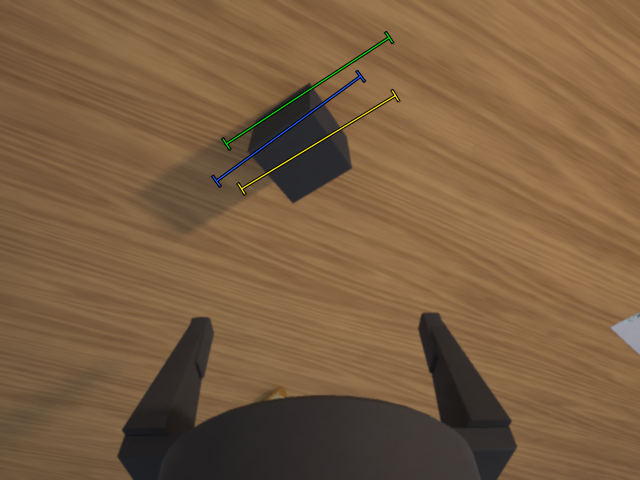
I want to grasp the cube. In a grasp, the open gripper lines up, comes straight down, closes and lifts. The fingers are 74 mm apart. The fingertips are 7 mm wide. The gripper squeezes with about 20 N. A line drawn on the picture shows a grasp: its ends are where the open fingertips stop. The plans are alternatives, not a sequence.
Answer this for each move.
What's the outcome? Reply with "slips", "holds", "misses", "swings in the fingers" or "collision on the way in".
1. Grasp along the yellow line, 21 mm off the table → holds
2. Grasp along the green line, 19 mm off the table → slips
